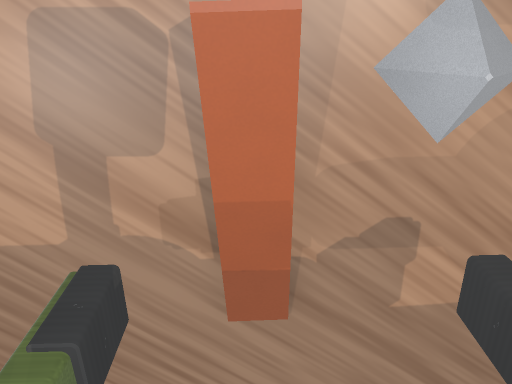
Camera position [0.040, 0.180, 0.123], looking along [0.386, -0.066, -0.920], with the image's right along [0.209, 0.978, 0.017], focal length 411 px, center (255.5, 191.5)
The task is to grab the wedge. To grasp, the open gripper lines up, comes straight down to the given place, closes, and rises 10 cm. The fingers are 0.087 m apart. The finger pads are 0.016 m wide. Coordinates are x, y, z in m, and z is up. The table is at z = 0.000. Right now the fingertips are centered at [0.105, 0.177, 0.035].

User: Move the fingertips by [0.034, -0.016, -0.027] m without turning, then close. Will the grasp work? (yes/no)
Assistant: no
